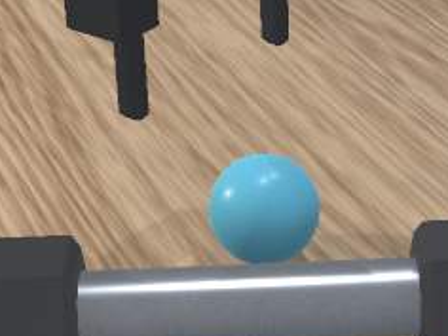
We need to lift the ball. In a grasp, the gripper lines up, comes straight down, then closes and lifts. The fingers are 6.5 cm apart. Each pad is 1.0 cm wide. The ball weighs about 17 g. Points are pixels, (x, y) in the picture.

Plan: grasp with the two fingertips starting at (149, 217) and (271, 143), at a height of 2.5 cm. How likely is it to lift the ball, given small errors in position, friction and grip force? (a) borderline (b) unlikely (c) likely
b
